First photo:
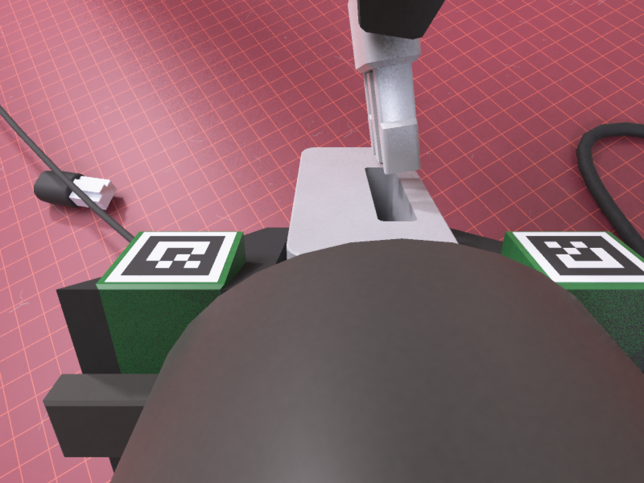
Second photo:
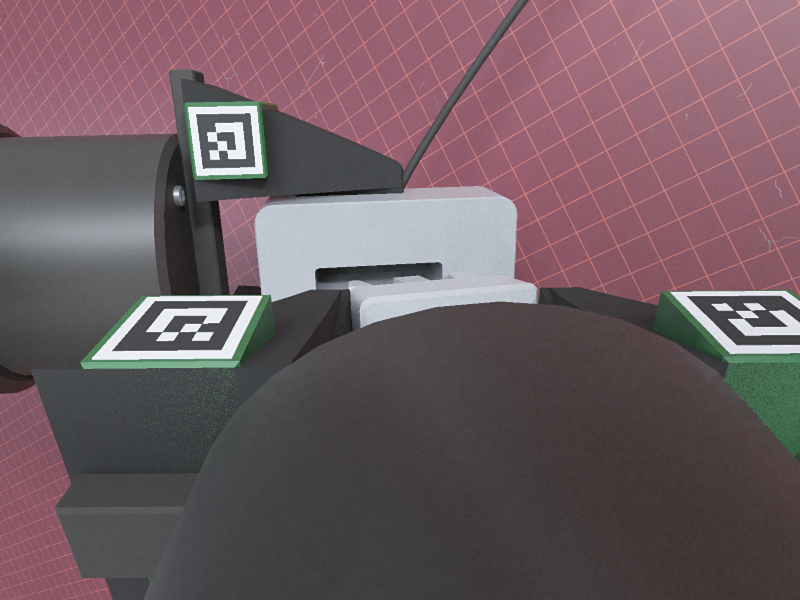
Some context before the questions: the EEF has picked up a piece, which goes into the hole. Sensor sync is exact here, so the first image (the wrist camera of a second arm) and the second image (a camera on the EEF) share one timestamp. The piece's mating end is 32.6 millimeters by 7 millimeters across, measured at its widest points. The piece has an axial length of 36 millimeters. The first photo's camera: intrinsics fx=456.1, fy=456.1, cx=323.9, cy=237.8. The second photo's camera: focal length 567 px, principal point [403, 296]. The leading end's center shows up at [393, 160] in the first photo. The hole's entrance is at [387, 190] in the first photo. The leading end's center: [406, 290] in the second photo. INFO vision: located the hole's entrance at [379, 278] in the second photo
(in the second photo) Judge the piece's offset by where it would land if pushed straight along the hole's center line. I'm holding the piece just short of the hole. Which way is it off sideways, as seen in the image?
Right.
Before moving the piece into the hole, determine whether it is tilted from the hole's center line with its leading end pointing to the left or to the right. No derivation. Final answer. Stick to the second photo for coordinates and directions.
Left
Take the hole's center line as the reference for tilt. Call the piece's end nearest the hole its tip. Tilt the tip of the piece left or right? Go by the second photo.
Right
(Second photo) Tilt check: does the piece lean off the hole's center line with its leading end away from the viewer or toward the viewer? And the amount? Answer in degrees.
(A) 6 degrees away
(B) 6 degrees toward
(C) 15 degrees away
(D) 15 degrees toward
A
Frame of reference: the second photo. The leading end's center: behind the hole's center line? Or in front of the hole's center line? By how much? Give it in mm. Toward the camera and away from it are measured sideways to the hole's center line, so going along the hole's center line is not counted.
3.8 mm behind
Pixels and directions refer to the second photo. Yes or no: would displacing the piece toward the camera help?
Yes
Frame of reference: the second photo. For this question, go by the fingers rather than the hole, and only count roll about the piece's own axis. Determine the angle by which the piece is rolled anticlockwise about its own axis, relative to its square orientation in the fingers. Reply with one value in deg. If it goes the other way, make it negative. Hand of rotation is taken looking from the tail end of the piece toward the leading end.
2
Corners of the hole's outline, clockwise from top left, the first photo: [364, 167], [393, 167], [418, 221], [378, 221]
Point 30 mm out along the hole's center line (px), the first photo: [396, 40]
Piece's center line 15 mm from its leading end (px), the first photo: [386, 91]
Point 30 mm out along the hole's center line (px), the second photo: [392, 318]
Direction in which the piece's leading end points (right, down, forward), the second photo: [-0.25, -0.15, 0.96]
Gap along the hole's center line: 4.9 mm
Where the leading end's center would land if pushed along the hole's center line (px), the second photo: [403, 284]
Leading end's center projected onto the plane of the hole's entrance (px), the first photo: [392, 180]
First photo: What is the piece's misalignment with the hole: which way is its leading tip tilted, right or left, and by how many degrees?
Right, 10 degrees
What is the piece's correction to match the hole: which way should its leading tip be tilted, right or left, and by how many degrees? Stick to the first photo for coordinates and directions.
Left, 10 degrees
